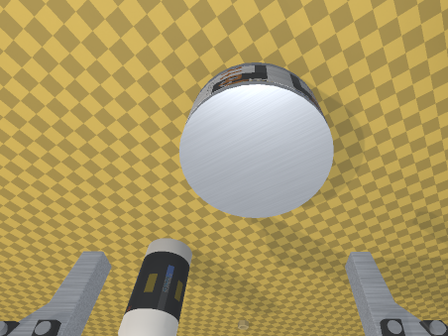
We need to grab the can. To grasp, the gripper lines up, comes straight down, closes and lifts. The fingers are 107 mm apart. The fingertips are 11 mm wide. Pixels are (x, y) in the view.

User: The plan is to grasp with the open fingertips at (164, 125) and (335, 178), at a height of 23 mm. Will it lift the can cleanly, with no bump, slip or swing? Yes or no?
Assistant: Yes
